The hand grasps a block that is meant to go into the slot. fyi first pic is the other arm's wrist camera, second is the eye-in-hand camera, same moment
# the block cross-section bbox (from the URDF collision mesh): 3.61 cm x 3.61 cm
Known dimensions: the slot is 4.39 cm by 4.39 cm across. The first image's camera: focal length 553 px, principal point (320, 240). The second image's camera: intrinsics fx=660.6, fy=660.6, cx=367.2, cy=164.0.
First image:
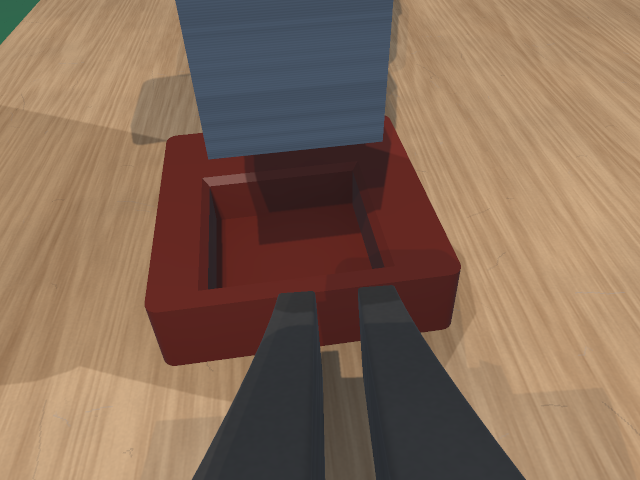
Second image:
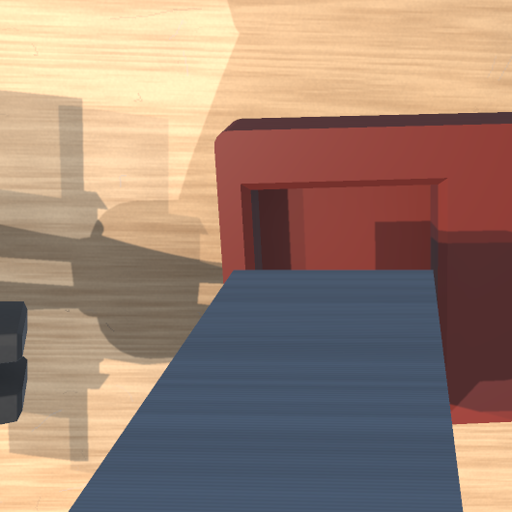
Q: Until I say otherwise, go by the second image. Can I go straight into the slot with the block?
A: No. Swing the block's tail end 6° right, pivoting on its leading end. Shift the block 2.8 mm right. Then push it straight in.
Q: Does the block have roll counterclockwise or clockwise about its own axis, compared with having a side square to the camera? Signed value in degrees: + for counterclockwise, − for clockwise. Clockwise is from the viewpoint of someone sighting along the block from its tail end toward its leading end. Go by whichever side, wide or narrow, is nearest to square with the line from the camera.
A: 12
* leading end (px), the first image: (287, 103)
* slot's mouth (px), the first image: (288, 217)
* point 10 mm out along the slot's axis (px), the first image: (285, 187)
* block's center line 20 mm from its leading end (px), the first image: (281, 17)
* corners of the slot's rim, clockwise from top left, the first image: (208, 180), (352, 165), (385, 261), (206, 283)
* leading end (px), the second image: (335, 361)
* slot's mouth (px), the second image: (347, 278)
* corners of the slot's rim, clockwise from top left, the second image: (249, 192), (439, 186), (438, 359), (259, 366)
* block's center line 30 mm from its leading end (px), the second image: (314, 466)
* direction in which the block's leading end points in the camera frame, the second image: [0.05, -0.21, 0.98]
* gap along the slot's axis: 35.2 mm
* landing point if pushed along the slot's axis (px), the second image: (335, 288)
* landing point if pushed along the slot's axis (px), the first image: (297, 222)
